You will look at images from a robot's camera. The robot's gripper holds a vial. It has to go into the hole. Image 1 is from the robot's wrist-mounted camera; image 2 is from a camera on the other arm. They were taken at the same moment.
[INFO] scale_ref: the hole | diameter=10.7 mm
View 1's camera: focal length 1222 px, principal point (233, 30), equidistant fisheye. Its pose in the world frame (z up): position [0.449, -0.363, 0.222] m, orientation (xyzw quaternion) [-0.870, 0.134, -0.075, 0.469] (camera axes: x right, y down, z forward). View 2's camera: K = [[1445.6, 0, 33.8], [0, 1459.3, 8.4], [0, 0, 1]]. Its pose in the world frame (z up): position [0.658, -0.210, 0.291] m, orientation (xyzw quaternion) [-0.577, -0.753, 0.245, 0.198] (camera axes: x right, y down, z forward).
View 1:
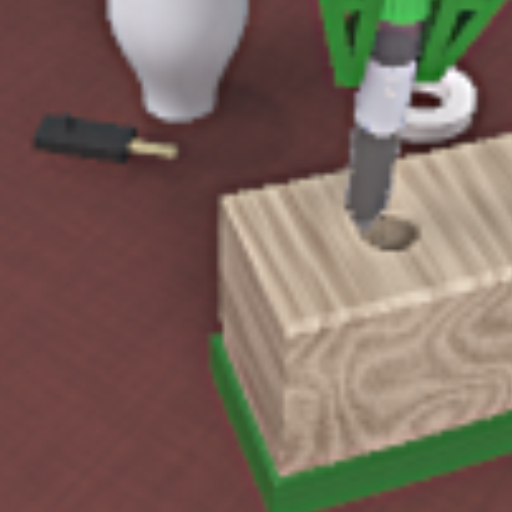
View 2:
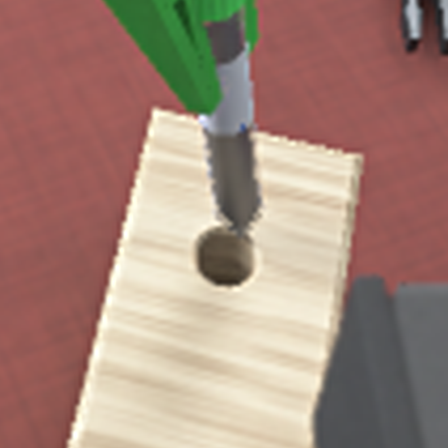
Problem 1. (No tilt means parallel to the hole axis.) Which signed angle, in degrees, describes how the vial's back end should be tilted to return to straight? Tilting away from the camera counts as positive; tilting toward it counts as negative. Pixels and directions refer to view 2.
-3°

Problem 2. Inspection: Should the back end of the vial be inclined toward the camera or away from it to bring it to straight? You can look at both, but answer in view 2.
The back end should be inclined 3° toward the camera.

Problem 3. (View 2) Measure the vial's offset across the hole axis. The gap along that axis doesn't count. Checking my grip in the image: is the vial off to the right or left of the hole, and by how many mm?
Right, 1.4 mm

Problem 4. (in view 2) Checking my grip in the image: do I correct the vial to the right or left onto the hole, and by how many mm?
Left, 1.4 mm

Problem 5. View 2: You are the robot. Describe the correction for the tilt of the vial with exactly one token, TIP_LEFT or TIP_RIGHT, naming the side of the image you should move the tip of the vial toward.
TIP_LEFT

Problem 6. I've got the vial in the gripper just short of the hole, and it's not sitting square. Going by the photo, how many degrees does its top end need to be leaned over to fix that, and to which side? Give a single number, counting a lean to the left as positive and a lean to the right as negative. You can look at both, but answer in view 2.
-12°

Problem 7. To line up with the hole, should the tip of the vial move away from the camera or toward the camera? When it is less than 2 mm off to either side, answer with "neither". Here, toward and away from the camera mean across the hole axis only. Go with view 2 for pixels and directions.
Toward

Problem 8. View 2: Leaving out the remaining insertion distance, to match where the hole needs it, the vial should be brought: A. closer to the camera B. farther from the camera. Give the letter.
A

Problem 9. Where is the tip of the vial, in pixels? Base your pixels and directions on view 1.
(362, 228)

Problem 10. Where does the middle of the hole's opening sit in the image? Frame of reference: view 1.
(389, 229)

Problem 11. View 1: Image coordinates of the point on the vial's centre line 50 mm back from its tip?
(390, 54)

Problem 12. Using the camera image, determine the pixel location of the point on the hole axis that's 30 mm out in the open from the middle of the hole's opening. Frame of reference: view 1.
(403, 107)

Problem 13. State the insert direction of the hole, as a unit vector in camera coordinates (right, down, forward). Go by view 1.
[-0.01, 0.84, 0.55]

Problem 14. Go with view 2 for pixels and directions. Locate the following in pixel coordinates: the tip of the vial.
(241, 232)

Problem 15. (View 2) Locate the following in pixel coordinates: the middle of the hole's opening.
(226, 257)

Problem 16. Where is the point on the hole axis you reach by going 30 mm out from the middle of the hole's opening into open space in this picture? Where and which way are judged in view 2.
(249, 170)

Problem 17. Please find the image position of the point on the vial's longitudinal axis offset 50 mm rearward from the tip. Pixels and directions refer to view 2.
(217, 49)

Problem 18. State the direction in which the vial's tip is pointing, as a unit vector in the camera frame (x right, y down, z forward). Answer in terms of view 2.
[0.18, 0.67, 0.72]

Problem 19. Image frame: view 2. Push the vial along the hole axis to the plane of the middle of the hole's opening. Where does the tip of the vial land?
(241, 233)

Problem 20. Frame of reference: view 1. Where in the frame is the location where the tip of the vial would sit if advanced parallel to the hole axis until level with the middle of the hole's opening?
(361, 229)
